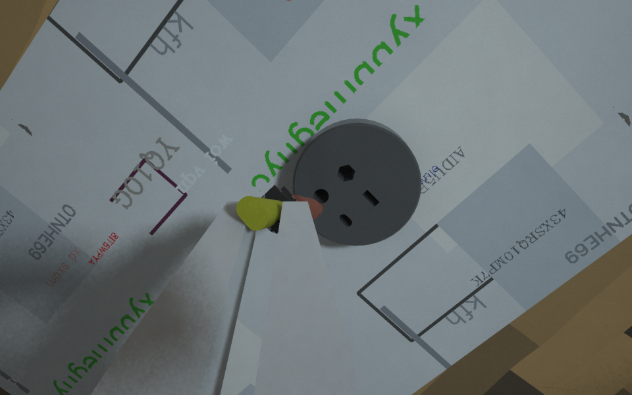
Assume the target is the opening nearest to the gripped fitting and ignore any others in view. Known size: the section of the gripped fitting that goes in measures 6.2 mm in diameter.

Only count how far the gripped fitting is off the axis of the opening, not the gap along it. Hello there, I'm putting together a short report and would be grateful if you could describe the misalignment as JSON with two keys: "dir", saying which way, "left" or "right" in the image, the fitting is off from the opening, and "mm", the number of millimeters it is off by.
{"dir": "left", "mm": 1.0}
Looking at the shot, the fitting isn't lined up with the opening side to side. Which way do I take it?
Right
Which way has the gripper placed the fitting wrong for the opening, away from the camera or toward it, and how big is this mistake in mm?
Away from the camera, 2.1 mm.
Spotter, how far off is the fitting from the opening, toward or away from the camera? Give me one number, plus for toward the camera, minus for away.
-2.1 mm
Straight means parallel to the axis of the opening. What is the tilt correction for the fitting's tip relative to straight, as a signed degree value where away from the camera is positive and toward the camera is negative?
-17°
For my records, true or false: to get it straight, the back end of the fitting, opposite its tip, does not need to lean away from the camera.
False
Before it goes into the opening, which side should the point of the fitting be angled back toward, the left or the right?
It should be angled back toward the left.
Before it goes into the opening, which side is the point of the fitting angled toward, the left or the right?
It's angled toward the right.
